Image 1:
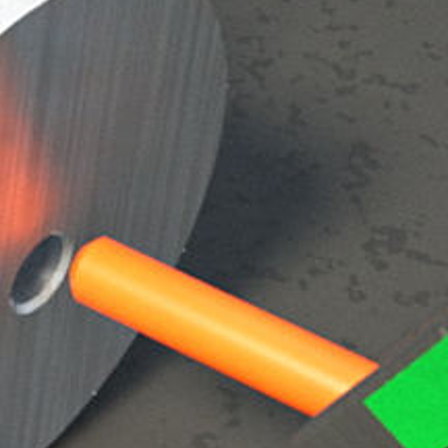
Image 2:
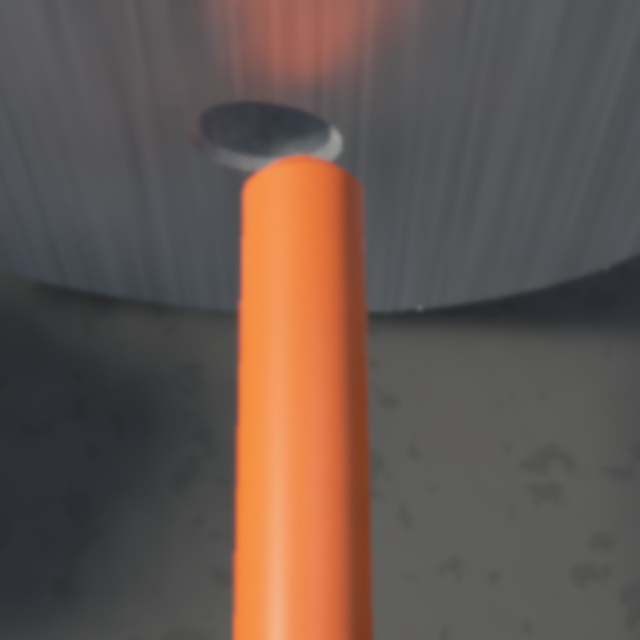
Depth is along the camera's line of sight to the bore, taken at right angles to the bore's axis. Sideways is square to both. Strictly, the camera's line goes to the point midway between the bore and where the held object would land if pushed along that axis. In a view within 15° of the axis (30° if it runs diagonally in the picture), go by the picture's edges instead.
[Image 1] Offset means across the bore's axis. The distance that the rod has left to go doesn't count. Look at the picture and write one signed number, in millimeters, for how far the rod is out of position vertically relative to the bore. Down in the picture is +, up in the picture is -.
-3.9 mm
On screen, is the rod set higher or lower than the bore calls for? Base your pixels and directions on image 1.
higher
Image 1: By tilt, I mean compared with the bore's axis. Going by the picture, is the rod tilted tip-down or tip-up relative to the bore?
tip-down
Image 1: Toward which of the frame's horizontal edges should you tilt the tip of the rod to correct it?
Toward the top edge
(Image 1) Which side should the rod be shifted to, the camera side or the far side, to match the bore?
The camera side, 1.1 mm.
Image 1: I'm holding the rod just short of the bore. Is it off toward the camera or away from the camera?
It's off away from the camera.
